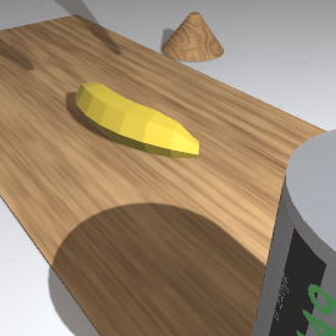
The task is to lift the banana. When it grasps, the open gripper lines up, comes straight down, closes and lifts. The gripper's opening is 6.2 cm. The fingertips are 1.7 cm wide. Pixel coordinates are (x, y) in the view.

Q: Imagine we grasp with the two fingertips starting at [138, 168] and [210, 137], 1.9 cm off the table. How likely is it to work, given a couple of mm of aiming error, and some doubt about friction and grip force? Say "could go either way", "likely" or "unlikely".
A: unlikely
